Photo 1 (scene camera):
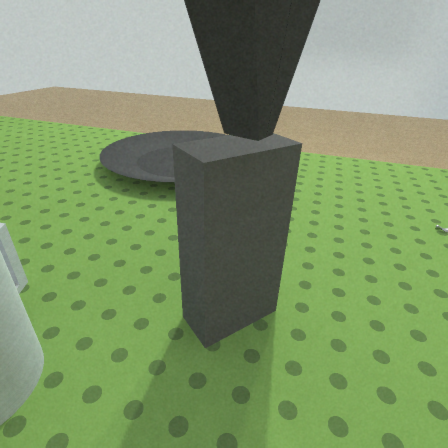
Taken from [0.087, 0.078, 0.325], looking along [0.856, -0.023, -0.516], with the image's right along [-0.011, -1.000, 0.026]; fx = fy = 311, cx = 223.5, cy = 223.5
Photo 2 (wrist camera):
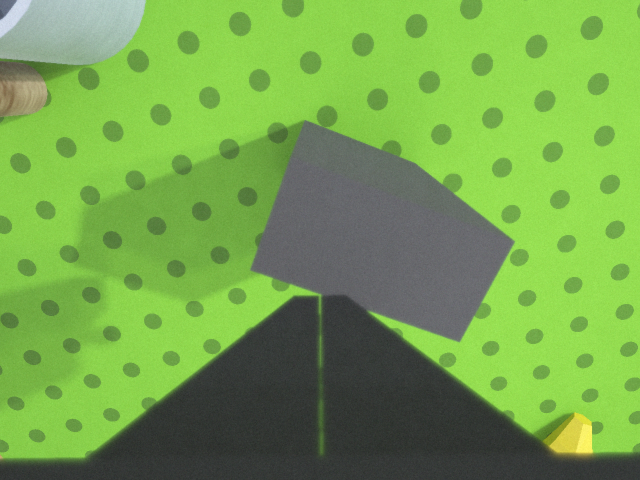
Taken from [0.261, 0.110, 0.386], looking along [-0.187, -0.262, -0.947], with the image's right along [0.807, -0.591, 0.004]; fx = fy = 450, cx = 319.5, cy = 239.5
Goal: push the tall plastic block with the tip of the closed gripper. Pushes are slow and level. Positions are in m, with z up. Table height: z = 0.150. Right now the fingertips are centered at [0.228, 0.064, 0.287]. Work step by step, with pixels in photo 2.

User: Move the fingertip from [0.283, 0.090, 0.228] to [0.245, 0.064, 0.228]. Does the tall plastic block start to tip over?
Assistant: Center of mass: [359, 198]
Path: [408, 95] to [357, 221]
The push is 0.078 m up, and the edge of the base is 0.016 m past the center of mass.
Tipping takes table friction over about 0.2, and most tables have more.
Answer: Yes
